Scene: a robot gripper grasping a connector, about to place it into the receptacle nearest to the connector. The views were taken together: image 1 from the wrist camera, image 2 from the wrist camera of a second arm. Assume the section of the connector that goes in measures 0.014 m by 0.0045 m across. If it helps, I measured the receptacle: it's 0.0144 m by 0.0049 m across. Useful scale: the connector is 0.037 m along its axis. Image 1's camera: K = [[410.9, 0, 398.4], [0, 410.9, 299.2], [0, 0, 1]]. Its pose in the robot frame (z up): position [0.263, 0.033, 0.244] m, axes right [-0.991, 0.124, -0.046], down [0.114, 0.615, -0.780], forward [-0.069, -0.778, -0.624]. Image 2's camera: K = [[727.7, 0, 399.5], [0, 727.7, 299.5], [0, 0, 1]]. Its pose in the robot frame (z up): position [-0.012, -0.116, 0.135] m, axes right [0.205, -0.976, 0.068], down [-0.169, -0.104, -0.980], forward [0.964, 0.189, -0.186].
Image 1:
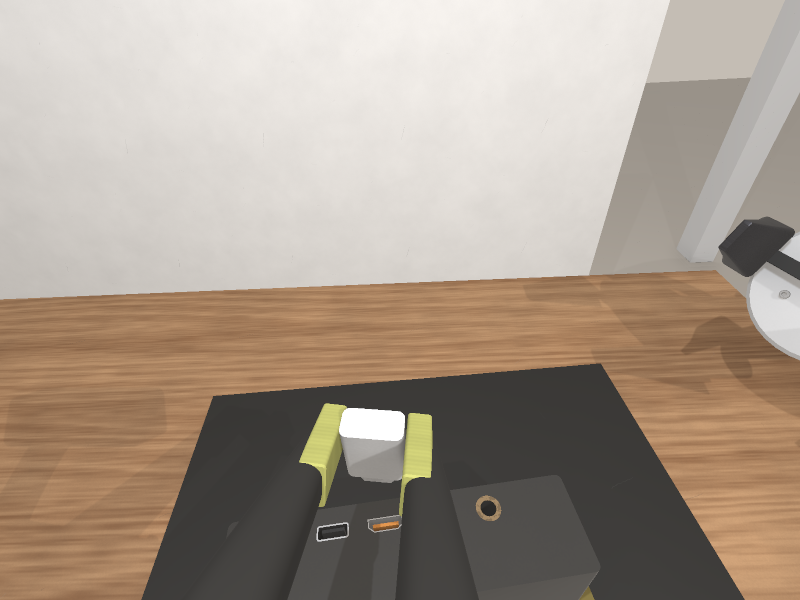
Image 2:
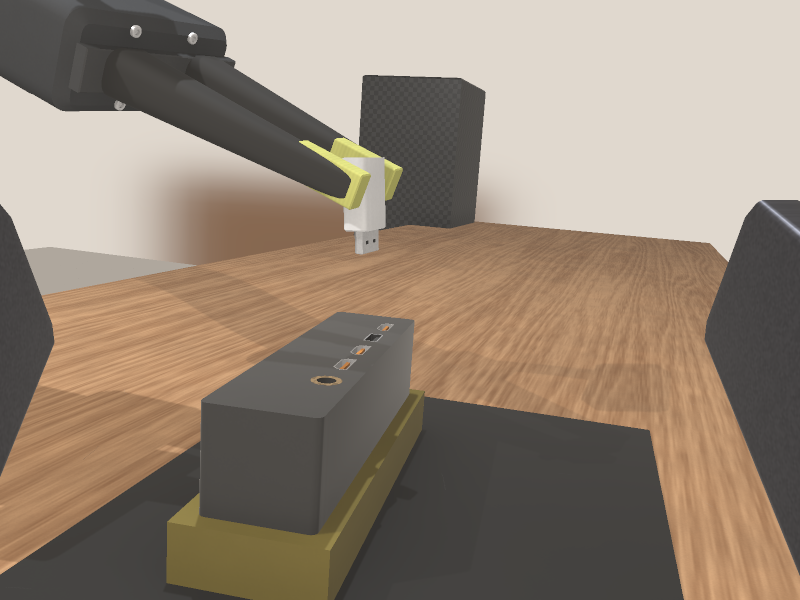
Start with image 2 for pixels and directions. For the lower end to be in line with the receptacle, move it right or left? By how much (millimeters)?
0.0 mm
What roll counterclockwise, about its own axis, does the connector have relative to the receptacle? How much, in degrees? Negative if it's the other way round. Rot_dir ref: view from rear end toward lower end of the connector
-12.7
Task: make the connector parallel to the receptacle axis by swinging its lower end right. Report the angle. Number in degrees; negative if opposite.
-4.8
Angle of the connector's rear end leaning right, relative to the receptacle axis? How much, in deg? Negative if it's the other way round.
-4.8
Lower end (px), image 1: [378, 476]
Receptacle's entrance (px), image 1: [385, 523]
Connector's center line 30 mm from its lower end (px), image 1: [373, 435]
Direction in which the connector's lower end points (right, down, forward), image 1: [0.02, 0.73, 0.68]
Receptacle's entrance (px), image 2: [360, 349]
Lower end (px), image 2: [365, 252]
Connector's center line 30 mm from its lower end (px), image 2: [364, 175]
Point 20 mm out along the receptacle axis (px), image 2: [362, 301]
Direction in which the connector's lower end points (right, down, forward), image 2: [0.02, 0.98, 0.19]
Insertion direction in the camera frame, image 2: [-0.07, 0.98, 0.19]
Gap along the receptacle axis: 40.2 mm
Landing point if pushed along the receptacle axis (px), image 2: [360, 349]
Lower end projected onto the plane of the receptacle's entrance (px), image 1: [385, 523]
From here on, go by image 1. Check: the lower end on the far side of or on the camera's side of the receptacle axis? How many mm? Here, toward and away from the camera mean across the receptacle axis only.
0.0 mm
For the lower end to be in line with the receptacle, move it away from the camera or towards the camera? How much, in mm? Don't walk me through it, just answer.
0.0 mm
